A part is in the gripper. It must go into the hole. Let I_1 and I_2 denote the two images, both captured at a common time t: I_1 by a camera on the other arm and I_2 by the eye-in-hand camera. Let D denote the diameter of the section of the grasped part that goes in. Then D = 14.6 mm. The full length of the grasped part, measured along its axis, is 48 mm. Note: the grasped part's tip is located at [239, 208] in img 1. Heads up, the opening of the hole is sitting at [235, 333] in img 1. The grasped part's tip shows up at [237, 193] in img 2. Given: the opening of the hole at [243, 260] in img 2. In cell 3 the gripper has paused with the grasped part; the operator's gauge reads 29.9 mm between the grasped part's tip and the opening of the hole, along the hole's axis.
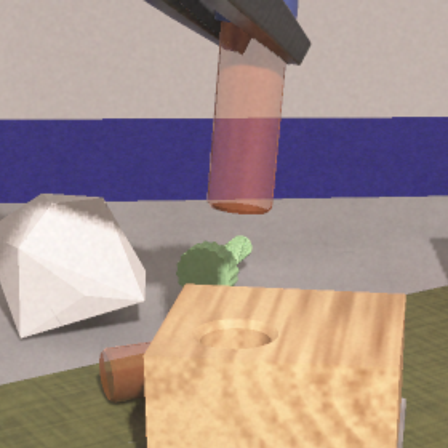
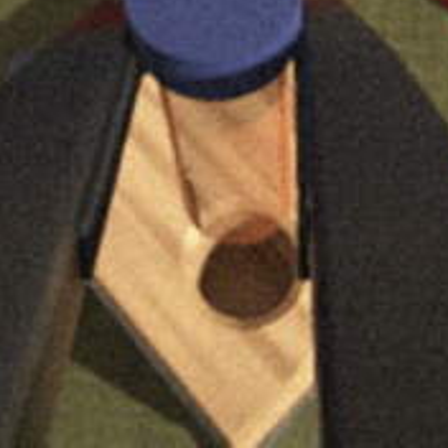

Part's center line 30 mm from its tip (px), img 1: [251, 72]
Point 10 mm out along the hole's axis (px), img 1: [235, 292]
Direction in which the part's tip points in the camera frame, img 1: [-0.12, 0.95, 0.30]
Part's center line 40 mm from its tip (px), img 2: [217, 26]
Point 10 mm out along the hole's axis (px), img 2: [240, 242]
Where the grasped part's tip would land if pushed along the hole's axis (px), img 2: [247, 253]
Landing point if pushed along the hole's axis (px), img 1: [240, 333]

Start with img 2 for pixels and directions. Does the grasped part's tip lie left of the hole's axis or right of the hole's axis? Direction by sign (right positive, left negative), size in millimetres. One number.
0.6

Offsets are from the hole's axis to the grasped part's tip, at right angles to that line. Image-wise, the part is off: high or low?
High

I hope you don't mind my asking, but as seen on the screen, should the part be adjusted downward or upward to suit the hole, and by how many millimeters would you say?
Downward, 1.0 mm

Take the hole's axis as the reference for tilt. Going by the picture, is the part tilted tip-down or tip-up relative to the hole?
tip-down

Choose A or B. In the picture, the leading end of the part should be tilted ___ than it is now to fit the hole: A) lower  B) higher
B
